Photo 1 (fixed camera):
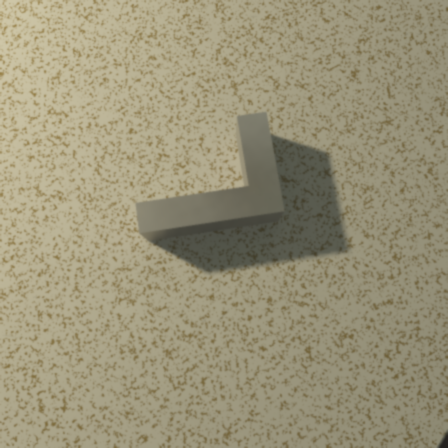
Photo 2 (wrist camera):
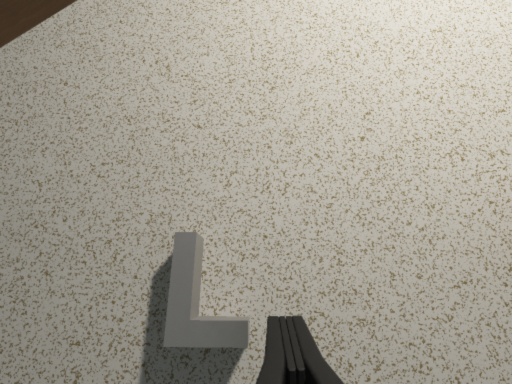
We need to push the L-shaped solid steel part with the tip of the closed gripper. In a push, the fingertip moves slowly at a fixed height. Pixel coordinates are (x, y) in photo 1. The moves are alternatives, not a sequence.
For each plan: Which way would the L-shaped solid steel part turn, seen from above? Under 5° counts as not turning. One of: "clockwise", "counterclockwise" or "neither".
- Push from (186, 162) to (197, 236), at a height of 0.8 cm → counterclockwise
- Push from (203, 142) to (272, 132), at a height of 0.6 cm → clockwise
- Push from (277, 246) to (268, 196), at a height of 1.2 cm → counterclockwise
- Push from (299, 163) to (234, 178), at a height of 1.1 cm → counterclockwise
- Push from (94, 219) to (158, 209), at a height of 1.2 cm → neither
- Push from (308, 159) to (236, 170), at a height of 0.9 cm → counterclockwise
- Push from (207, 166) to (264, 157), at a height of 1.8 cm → clockwise
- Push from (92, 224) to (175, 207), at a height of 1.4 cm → neither
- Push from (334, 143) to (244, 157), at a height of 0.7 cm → counterclockwise
